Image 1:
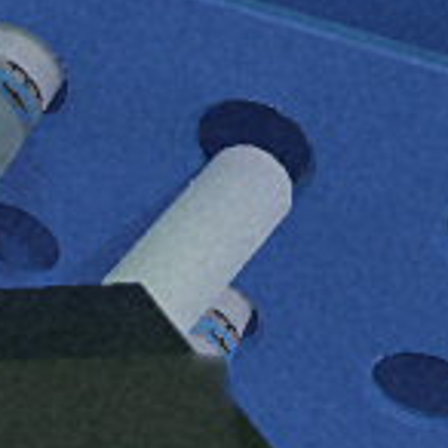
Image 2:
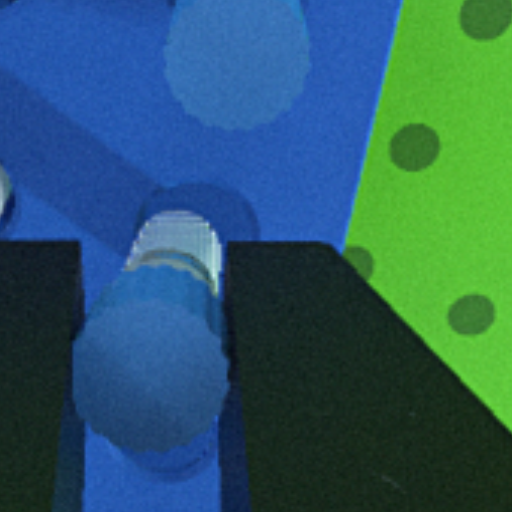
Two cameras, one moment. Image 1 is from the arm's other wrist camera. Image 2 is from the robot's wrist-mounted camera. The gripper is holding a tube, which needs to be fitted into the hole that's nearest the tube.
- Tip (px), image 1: [255, 180]
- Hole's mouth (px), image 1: [247, 155]
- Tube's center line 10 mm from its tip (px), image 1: [205, 238]
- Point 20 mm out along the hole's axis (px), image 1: [180, 289]
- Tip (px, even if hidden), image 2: [177, 250]
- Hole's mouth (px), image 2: [196, 236]
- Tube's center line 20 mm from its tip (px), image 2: [168, 288]
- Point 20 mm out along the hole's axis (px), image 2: [189, 312]
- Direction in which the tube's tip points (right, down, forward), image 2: [0.09, -0.27, 0.96]
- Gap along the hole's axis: 1 mm
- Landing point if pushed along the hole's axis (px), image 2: [177, 246]
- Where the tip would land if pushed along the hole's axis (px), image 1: [258, 173]

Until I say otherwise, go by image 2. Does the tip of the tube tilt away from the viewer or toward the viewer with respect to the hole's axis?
Away

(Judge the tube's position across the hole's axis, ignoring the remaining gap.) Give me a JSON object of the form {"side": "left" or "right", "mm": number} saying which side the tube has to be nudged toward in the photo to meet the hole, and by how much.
{"side": "right", "mm": 2}

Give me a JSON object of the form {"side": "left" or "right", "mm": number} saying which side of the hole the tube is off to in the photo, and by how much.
{"side": "left", "mm": 2}

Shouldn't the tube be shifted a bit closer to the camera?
Yes

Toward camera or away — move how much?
2 mm toward the camera.

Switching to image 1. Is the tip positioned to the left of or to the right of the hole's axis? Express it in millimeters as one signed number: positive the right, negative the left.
2

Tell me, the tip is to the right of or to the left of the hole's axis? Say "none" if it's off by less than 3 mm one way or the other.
none
